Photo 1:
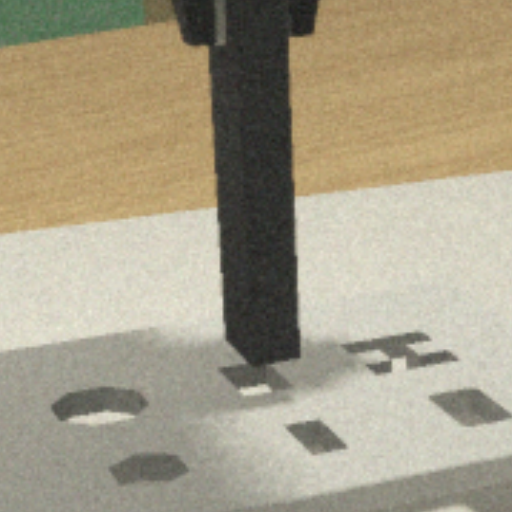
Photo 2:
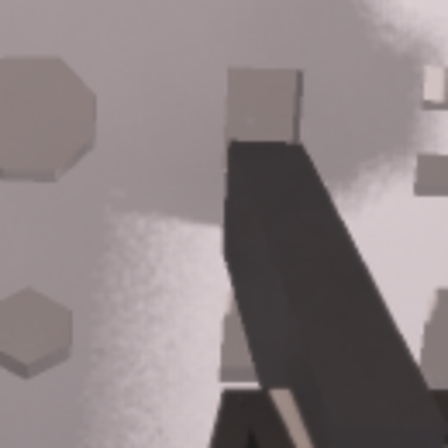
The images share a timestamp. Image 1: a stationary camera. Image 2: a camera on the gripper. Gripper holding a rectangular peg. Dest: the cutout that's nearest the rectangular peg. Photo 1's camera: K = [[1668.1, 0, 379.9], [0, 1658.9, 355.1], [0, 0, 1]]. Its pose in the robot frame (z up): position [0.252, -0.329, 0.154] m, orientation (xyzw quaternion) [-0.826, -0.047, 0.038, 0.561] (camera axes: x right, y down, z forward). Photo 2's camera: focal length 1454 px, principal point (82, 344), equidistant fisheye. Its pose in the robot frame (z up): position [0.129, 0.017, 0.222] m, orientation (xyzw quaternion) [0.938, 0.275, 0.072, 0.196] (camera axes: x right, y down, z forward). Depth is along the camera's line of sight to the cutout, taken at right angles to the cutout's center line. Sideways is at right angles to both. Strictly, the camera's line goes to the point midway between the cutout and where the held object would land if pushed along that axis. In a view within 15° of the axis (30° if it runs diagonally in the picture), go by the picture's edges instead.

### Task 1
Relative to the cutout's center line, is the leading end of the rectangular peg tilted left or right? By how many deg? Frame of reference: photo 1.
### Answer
0 degrees
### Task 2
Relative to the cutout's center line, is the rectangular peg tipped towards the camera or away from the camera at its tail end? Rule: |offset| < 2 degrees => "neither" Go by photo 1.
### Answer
neither
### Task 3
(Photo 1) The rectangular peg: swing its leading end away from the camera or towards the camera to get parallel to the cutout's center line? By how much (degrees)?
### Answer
towards, 1 degree
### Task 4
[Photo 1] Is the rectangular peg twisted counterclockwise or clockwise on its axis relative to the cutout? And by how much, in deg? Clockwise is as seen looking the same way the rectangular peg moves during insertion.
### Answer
0 degrees
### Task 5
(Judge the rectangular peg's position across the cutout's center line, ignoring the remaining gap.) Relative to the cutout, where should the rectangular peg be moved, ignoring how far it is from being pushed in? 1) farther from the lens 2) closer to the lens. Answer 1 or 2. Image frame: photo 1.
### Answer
1
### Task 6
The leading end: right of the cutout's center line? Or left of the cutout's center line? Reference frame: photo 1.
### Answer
right
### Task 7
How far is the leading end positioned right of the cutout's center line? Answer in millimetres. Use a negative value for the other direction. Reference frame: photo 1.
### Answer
1.7
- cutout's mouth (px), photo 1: (254, 377)
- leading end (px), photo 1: (262, 349)
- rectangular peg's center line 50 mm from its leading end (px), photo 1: (250, 108)
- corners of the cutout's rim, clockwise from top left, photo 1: (216, 368), (265, 360), (294, 387), (244, 396)
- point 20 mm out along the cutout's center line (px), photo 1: (251, 287)
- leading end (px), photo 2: (261, 196)
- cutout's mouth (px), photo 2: (262, 125)
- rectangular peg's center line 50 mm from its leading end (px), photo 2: (319, 347)
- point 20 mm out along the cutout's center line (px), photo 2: (284, 166)
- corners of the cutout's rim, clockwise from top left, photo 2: (228, 67), (304, 70), (295, 182), (221, 180)
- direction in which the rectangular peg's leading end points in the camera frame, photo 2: [-0.01, -0.42, 0.91]
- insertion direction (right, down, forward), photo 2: [-0.03, -0.41, 0.91]
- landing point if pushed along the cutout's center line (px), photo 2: (252, 176)
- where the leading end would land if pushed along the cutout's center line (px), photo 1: (263, 391)
